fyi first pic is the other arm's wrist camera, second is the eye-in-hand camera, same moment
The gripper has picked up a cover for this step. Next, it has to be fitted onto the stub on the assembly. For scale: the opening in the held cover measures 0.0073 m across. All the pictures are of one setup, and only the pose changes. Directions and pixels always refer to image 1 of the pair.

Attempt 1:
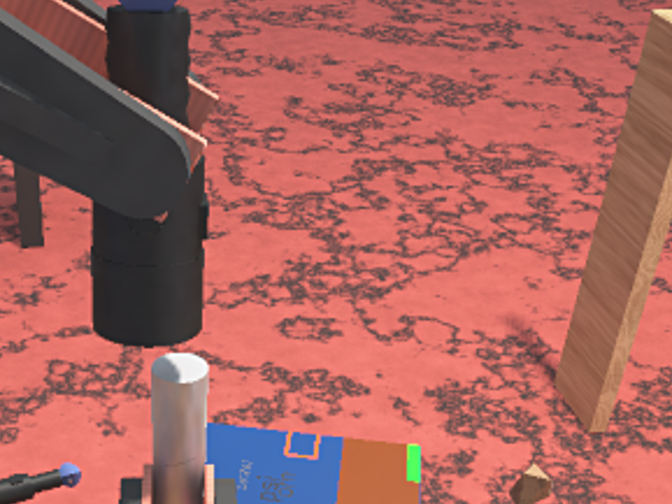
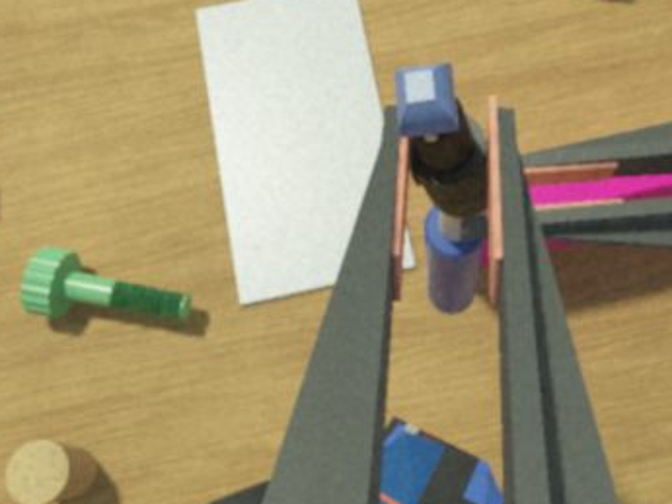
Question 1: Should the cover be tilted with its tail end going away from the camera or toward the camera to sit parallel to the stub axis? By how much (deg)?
9° toward
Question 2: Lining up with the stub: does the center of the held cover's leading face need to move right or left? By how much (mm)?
3.8 mm right
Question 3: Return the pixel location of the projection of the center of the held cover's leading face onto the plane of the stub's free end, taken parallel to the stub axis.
[147, 369]

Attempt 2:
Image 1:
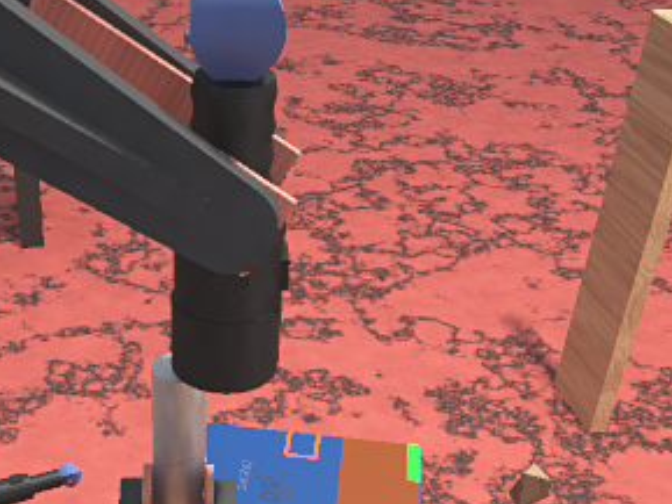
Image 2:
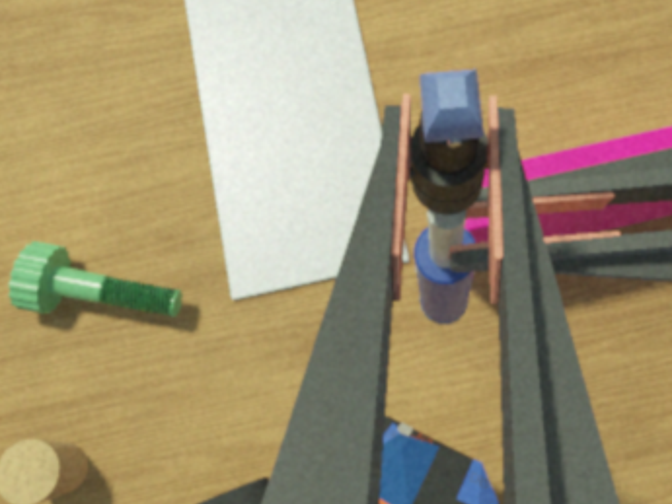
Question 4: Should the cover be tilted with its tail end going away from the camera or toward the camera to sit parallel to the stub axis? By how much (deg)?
0°
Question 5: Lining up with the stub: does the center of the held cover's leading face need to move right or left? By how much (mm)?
5.3 mm left
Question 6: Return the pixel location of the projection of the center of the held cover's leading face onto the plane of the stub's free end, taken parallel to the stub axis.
[224, 370]

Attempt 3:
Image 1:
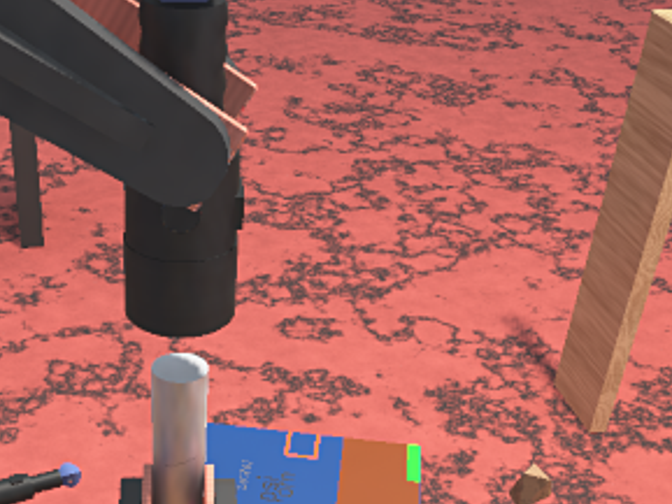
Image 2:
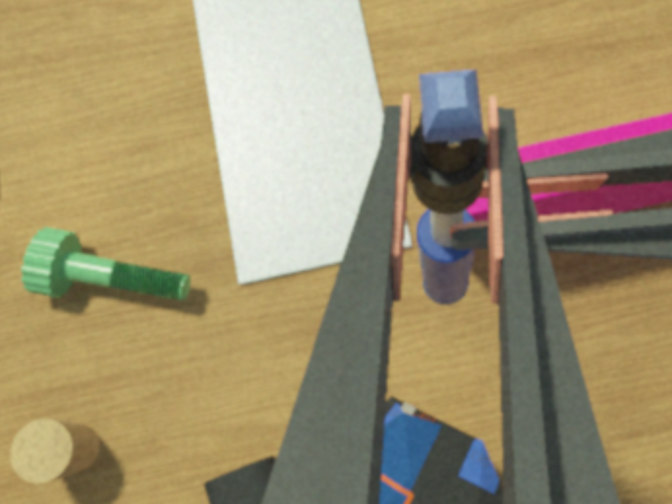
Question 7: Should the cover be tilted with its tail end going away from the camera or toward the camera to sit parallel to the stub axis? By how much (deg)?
0°
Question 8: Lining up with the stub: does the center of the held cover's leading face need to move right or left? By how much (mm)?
0.1 mm right
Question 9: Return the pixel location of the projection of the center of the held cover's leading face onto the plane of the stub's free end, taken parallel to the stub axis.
[179, 367]
